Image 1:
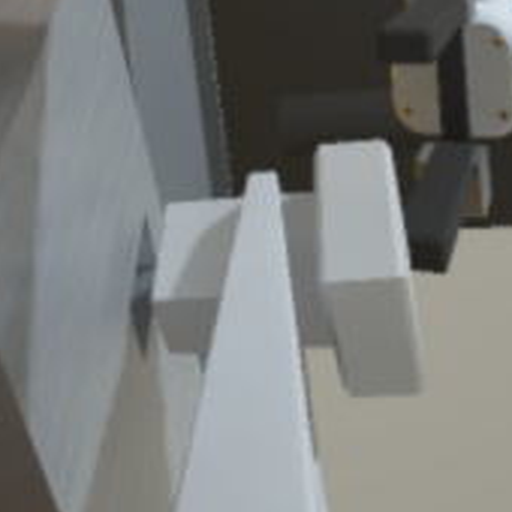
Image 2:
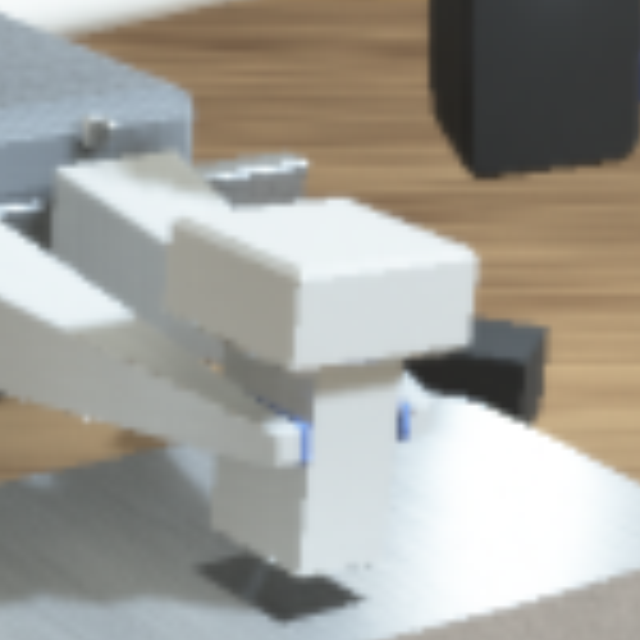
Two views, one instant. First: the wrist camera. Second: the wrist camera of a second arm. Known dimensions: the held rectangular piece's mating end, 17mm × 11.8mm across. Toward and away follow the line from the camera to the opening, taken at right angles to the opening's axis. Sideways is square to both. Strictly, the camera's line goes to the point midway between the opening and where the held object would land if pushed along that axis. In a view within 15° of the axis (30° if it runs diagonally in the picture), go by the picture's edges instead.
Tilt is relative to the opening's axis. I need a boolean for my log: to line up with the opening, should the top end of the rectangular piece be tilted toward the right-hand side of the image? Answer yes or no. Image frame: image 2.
no
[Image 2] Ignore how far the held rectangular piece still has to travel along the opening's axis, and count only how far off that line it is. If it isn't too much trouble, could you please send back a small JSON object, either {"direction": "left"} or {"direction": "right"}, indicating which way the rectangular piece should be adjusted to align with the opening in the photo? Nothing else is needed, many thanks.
{"direction": "left"}
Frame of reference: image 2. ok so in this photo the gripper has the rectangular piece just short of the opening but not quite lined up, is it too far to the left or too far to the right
too far to the right
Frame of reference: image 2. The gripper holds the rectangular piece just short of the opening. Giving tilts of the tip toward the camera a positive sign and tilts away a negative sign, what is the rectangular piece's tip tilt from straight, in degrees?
+3°
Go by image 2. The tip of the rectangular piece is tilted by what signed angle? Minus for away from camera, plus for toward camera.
+3°
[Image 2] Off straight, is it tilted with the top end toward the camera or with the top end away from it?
Top away
